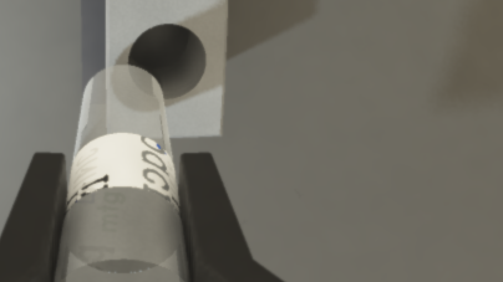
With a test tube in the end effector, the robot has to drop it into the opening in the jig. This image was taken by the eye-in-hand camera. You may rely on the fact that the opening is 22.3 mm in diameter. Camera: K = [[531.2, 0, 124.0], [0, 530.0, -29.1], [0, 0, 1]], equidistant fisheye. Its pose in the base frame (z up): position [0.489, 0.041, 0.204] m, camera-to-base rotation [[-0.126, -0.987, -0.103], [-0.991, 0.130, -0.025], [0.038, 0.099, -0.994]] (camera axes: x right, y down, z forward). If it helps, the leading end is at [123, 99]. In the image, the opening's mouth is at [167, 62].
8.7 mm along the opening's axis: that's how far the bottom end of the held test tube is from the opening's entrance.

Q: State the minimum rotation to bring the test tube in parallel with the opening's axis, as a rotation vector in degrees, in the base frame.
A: [3, 7, 0]
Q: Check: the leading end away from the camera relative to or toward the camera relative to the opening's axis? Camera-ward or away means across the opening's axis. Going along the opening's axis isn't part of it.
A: away
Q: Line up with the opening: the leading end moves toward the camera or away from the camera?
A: toward
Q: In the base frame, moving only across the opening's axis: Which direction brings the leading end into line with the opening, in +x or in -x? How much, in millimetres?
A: +x, 6.3 mm
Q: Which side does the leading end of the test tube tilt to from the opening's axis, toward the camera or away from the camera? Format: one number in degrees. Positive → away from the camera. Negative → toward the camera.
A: -6
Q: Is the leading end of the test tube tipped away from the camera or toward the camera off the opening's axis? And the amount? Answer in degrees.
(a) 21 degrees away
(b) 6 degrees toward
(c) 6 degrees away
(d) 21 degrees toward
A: b
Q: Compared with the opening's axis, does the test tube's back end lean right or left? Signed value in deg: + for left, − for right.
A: 4
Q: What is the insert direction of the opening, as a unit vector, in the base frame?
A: [0.00, 0.00, -1.00]
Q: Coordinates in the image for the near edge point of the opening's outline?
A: [158, 24]
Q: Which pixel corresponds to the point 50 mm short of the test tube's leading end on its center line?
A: [122, 218]
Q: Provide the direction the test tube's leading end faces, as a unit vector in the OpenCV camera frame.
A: [0.00, -0.22, 0.97]
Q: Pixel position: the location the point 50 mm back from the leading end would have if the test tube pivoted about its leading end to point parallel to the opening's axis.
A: [133, 190]
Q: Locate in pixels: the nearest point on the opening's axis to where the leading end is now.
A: [171, 70]
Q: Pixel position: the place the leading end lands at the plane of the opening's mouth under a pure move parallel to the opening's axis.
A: [122, 89]
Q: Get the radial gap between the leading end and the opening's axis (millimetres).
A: 15.0 mm
